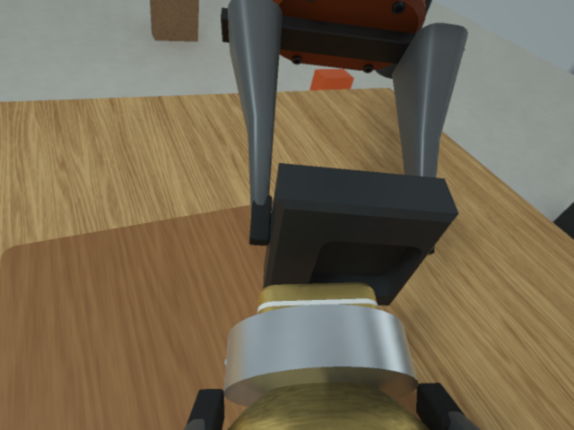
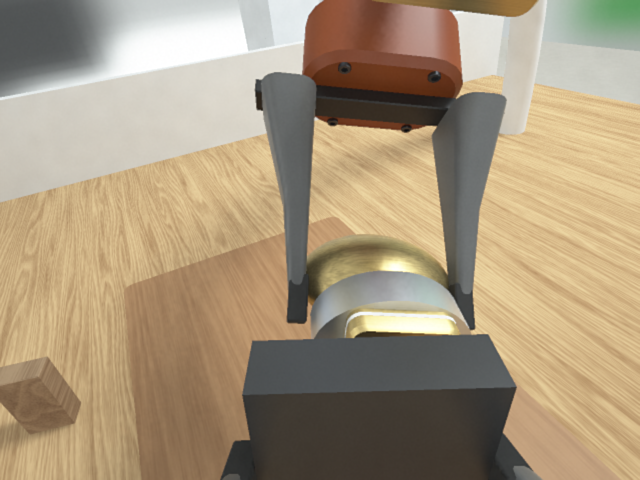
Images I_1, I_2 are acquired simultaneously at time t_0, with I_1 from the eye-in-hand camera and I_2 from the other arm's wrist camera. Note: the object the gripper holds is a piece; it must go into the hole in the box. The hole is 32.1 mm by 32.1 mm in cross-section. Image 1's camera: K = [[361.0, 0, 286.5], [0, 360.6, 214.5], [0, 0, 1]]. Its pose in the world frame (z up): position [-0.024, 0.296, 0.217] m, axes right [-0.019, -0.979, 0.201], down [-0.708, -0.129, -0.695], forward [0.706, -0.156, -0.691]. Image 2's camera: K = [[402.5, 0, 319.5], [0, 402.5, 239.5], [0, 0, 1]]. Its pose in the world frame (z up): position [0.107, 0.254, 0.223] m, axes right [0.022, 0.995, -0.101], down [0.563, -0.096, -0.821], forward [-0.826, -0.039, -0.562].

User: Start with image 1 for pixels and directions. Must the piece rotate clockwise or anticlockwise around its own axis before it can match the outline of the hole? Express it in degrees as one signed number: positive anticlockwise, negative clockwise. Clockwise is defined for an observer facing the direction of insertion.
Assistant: -7

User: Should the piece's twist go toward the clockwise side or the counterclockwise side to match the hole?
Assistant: clockwise

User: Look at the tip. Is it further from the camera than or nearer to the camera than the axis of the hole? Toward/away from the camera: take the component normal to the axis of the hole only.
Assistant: Nearer

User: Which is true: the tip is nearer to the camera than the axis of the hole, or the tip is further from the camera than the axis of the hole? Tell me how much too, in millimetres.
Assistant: 5.7 mm nearer

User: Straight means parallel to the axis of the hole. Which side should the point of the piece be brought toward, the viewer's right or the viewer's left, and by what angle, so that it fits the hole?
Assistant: The viewer's right, 2°

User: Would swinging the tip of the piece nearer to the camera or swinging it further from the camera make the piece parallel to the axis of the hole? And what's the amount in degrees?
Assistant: 1 degree nearer

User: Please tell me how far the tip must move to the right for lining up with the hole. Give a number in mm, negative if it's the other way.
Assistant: 16.1

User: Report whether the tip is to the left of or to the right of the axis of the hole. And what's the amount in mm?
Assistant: 16.1 mm left

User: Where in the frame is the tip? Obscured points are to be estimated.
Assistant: (313, 309)

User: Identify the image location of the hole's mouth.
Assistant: (360, 271)

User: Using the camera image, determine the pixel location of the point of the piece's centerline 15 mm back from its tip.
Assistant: (318, 360)

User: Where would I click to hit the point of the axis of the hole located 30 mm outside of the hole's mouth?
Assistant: (375, 363)

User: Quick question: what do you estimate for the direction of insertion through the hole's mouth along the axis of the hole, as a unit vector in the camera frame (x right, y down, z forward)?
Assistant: [0.00, -0.76, 0.65]

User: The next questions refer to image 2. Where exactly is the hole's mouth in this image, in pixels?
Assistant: (342, 421)

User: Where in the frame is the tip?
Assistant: (398, 371)

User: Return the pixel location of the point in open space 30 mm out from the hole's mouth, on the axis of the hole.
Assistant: (336, 339)

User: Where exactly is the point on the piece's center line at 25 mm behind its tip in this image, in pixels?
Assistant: (382, 313)

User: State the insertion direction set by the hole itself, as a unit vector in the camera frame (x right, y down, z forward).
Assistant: [0.01, 0.49, -0.87]

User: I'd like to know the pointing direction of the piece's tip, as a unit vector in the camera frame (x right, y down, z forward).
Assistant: [0.05, 0.51, -0.86]

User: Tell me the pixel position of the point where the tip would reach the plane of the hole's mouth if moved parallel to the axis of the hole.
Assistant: (409, 417)

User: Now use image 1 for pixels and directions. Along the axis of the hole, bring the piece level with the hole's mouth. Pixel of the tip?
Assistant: (311, 266)
